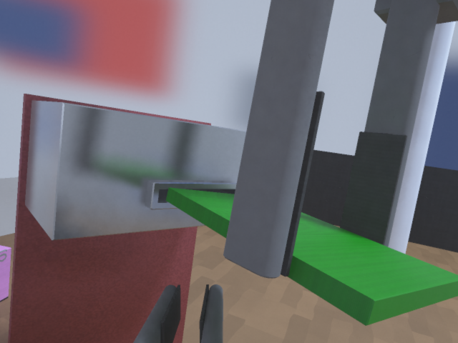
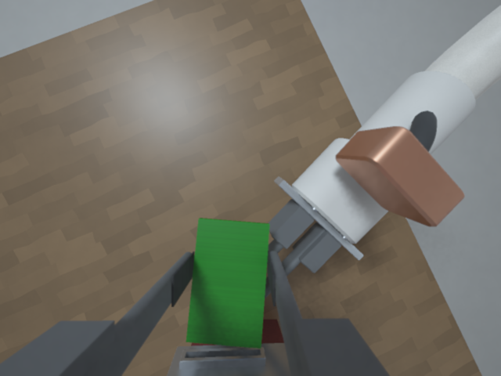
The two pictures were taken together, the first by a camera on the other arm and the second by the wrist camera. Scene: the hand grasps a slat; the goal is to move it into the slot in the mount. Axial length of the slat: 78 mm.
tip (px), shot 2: (223, 343)
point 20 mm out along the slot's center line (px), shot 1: (242, 207)
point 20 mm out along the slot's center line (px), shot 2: (224, 321)
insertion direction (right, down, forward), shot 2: [-0.02, 1.00, -0.05]

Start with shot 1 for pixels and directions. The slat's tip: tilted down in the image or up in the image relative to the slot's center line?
up
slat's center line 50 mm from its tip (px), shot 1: (322, 247)
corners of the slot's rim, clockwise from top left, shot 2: (186, 351), (260, 349), (261, 355), (184, 358)

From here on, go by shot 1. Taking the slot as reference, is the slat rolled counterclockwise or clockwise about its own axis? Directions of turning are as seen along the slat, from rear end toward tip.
clockwise
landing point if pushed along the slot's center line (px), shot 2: (223, 353)

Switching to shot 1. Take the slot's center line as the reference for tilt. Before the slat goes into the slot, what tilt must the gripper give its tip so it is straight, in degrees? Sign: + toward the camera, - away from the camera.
+3°

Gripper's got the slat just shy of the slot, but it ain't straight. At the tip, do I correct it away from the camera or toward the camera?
Toward
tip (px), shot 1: (219, 198)
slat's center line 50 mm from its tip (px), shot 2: (230, 262)
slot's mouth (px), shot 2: (223, 353)
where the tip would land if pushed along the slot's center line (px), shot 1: (209, 194)
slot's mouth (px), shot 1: (209, 195)

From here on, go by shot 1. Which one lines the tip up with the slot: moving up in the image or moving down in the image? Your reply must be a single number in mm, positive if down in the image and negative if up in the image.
+0.1
